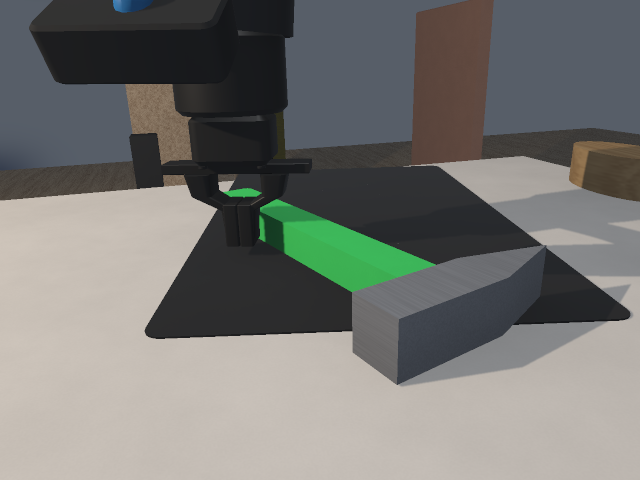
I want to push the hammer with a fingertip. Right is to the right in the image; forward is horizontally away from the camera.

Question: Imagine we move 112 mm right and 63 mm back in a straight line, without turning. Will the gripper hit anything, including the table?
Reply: Yes
